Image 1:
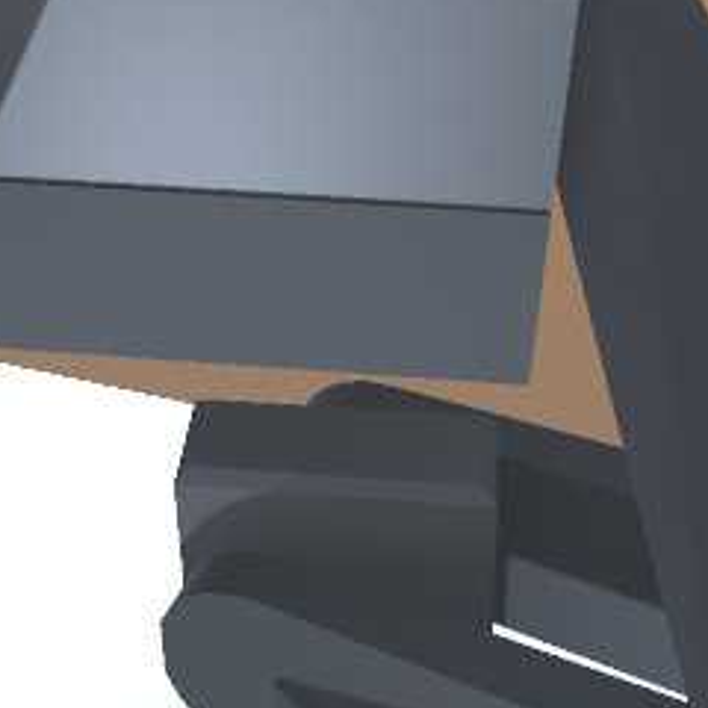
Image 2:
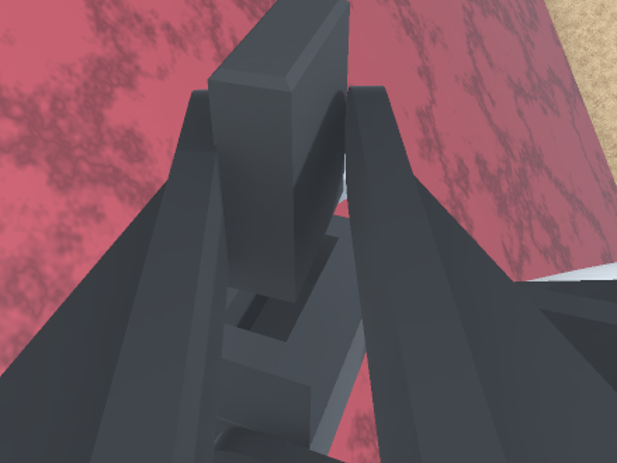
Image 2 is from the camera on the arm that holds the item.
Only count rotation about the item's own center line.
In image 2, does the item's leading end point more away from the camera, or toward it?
Away
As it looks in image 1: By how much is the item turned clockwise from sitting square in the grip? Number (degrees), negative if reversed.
-19
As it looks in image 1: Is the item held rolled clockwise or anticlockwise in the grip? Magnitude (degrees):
Anticlockwise, 19°
